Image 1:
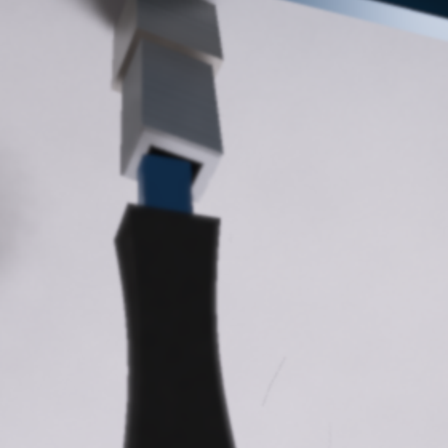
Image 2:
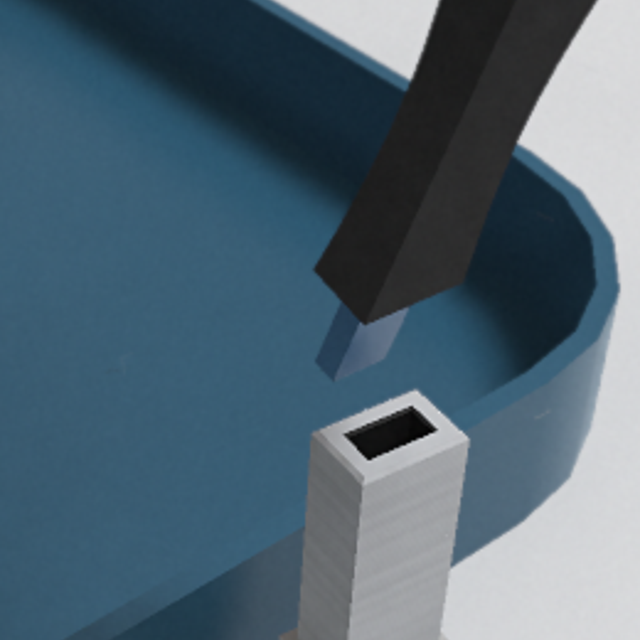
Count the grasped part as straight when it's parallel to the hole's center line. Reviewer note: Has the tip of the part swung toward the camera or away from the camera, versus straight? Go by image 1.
The tip has swung 15.7° toward the camera.
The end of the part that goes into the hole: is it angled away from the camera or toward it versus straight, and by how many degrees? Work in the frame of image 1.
Toward the camera, 15.7°
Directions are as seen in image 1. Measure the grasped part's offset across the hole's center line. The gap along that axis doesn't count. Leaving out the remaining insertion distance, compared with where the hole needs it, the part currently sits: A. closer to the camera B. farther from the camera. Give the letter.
A
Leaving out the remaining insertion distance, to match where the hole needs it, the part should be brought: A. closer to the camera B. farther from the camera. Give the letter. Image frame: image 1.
B
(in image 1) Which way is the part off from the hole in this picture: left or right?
left
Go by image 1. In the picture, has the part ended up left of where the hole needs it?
Yes
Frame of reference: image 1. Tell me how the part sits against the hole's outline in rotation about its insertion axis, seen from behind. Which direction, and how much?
Counterclockwise, 7.0 degrees
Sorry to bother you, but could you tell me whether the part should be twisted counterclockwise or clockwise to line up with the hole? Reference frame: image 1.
Clockwise
